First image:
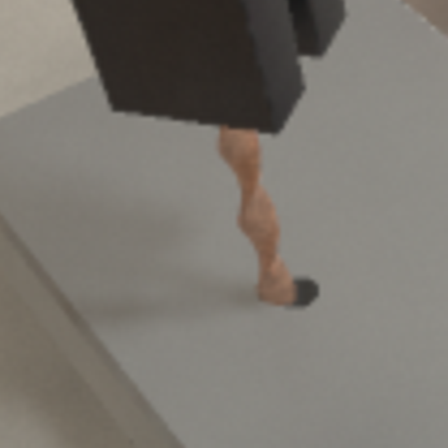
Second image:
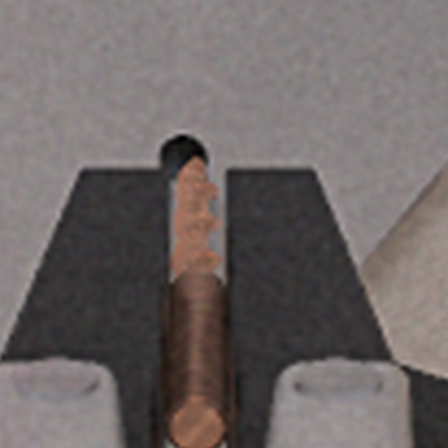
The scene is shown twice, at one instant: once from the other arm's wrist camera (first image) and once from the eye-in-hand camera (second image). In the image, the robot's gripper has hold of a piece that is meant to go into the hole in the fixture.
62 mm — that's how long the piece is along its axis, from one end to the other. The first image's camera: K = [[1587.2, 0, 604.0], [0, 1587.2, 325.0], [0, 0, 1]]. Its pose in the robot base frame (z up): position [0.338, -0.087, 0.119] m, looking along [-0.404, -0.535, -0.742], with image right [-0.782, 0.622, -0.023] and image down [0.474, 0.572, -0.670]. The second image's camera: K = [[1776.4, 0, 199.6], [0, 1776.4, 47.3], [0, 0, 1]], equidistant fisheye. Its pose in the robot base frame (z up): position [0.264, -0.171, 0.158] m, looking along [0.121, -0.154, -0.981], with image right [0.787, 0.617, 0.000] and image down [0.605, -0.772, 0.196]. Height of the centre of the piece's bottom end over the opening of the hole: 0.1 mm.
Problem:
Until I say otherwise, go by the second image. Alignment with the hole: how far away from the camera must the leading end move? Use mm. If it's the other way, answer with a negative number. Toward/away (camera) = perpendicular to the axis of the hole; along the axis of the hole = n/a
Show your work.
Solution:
The second image: leading end at x=198, y=177, hole at x=183, y=159
The first image: leading end at x=277, y=298, hole at x=297, y=292
Let g be the gap along the axis, d the offset away from the second image's camera, and s the offset to the right in the second image
s ≈ 1.5 mm
In the second image it looks 1.8 mm out along the axis: 0.26 g + 0.97 d - 0.02 s = 1.8
In the first image it looks -0.1 mm out along the axis: 0.7 g + 0.37 d - 0.61 s = -0.1
Solving: g = 0.2 mm, d = 1.8 mm
=> -1.8
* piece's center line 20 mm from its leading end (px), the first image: x=244, y=168
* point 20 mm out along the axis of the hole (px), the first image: x=266, y=162
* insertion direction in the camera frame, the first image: [0.02, 0.67, 0.74]
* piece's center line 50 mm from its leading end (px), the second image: x=197, y=361
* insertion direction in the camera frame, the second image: [0.00, -0.20, 0.98]
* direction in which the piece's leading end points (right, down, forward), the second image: [0.00, -0.20, 0.98]
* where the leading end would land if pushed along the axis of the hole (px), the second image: x=198, y=177
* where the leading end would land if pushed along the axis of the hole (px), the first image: x=277, y=299
